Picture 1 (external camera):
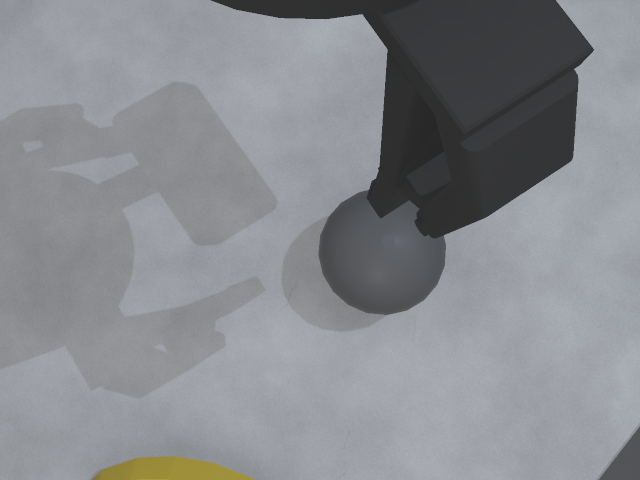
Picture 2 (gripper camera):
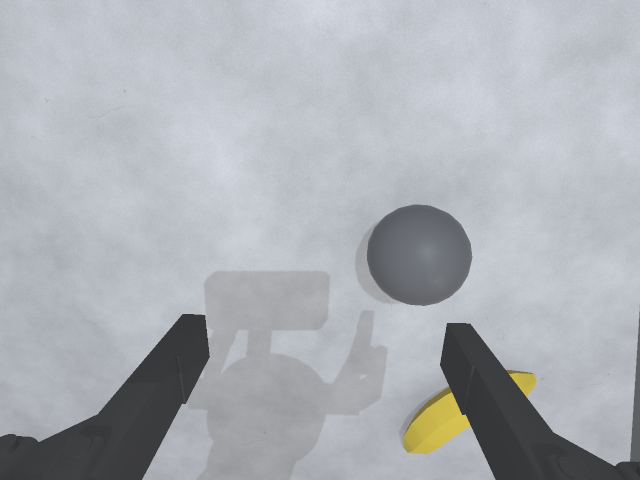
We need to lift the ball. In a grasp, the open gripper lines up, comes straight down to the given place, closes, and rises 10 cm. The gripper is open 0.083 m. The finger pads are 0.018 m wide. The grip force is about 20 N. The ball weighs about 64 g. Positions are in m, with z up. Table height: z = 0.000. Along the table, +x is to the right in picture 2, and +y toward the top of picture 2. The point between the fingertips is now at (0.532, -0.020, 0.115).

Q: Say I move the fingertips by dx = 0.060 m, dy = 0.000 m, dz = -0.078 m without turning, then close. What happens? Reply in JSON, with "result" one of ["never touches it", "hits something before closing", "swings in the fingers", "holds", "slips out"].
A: {"result": "holds"}
